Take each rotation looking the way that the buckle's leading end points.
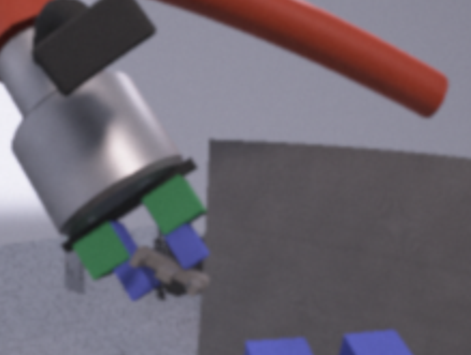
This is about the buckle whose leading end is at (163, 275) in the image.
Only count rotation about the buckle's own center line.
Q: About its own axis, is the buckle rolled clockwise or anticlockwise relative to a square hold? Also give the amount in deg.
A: clockwise, 31 deg
